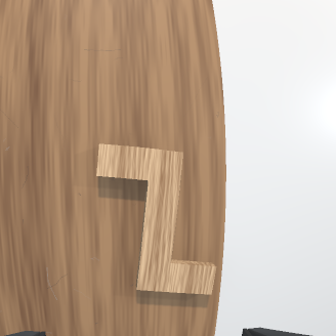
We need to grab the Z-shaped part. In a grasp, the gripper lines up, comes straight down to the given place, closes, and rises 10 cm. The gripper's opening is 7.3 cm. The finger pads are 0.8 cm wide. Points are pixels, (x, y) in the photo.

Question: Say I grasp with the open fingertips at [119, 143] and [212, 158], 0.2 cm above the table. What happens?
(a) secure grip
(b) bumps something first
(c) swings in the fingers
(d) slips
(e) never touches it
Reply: b
